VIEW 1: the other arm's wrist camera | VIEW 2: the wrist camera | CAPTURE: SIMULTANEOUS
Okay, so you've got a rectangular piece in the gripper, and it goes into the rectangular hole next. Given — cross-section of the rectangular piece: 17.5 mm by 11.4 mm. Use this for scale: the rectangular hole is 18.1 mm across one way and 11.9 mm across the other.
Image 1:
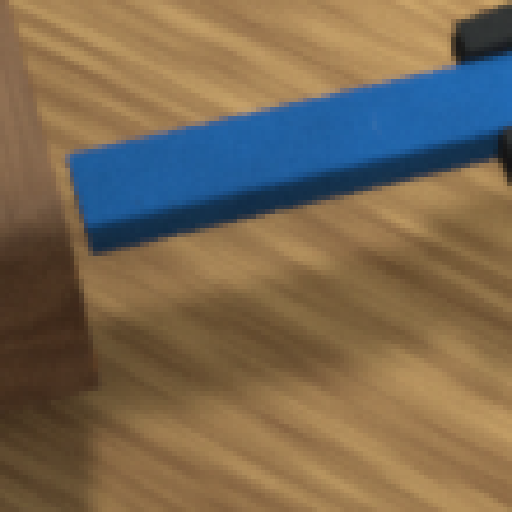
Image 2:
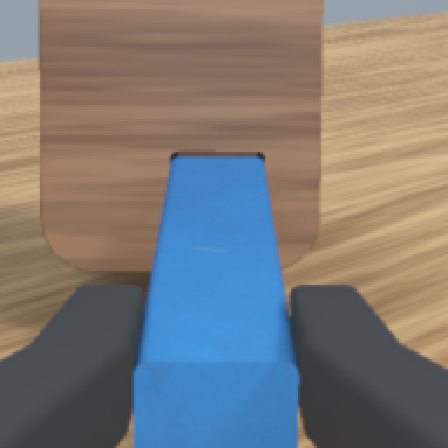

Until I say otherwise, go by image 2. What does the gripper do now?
It's lined up and straight, so guide it straight in.
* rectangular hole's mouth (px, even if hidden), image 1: (57, 210)
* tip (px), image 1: (79, 205)
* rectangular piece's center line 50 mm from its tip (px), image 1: (330, 147)
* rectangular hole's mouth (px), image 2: (217, 181)
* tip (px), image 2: (217, 187)
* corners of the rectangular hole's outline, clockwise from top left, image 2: (169, 150), (265, 151), (264, 212), (169, 212)
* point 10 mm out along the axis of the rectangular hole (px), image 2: (217, 195)
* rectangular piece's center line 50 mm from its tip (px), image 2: (216, 271)
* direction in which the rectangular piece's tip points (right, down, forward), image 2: [-0.02, -0.09, 1.00]
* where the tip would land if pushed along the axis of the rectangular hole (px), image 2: (217, 181)
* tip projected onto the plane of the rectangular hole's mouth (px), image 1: (57, 210)
